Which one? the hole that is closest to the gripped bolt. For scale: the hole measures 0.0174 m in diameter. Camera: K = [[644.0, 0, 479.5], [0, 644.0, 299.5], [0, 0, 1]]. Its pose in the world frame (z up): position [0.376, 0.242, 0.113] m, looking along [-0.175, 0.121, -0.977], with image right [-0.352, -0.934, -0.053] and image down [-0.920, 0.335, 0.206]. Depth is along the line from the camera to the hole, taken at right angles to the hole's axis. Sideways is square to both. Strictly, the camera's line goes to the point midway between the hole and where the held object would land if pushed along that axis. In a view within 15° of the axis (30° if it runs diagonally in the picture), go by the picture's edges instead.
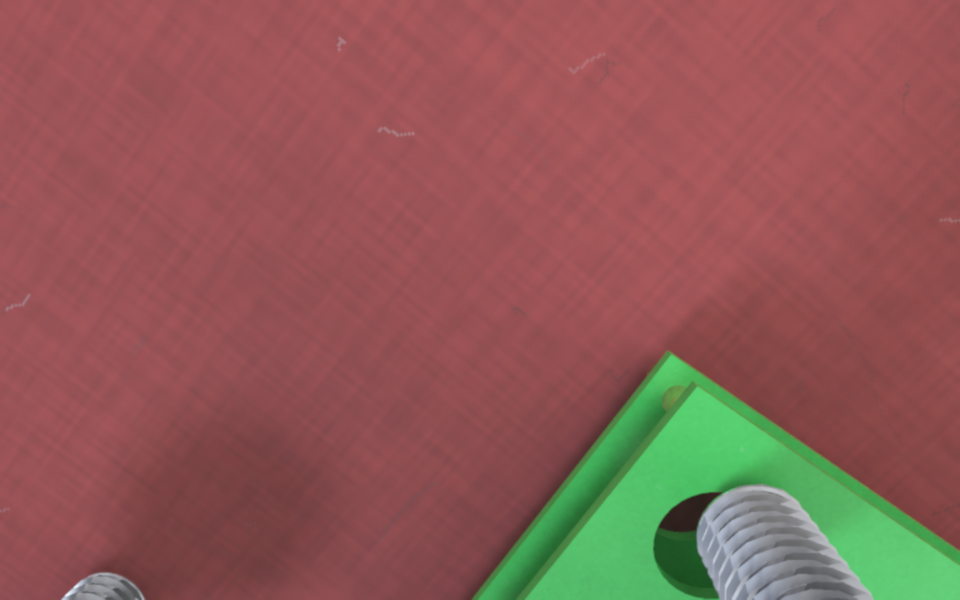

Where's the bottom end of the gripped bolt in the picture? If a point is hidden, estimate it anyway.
(750, 532)
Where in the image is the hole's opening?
(713, 546)
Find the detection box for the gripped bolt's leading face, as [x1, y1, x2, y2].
[698, 485, 803, 576]
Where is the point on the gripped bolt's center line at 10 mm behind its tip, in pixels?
(778, 577)
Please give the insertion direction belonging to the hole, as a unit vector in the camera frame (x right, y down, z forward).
[0.05, -0.21, 0.98]
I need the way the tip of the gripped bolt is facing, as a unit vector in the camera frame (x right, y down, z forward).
[0.06, -0.23, 0.97]
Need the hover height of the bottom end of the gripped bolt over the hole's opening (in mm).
1 mm
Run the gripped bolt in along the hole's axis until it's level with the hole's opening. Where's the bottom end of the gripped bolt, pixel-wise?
(747, 526)
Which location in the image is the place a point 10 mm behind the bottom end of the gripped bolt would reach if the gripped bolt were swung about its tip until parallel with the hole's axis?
(779, 576)
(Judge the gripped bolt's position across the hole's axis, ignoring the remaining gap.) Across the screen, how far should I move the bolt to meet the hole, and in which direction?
6 mm to the left
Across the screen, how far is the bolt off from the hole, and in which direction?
6 mm to the right
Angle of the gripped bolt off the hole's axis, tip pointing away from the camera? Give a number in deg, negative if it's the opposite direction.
-1.0
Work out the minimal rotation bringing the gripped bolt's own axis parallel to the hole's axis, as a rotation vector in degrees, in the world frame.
[1, 1, 0]
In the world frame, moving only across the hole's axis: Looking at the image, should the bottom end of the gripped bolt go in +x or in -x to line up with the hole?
-x
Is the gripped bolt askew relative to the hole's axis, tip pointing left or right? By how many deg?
Right, 1.0°
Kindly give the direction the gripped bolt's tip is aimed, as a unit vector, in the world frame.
[0.02, -0.01, -1.00]
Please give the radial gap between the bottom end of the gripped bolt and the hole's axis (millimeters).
6 mm
